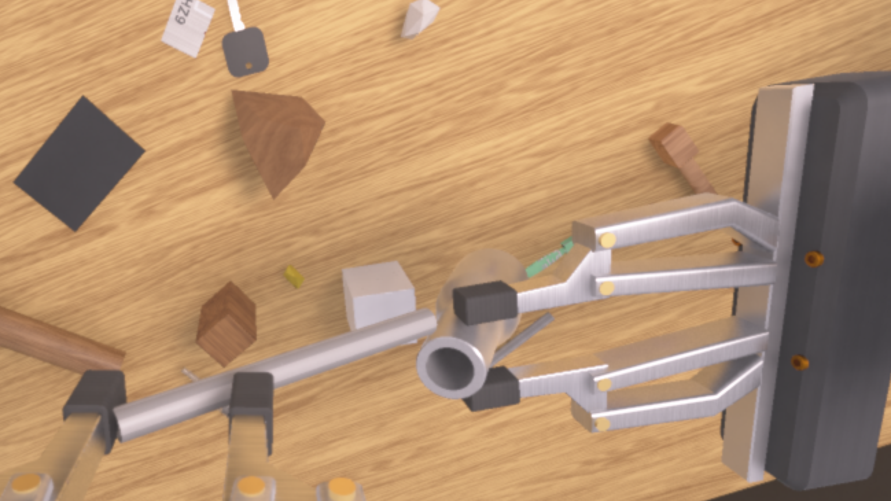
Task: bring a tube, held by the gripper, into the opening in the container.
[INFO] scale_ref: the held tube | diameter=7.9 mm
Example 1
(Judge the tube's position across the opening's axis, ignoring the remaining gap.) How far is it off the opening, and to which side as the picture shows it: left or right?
12 mm to the left

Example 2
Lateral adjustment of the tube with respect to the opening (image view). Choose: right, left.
Right

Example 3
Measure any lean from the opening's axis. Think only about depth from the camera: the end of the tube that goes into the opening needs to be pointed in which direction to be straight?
Away from the camera

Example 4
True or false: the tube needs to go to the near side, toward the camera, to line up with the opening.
False

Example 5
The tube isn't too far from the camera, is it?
No, it isn't.

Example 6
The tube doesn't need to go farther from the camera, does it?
Yes, it does.

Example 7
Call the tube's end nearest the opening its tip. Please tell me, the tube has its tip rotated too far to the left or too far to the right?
Too far to the right.

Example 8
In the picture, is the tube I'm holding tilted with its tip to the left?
No

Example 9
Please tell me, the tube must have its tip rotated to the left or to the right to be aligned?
To the left.
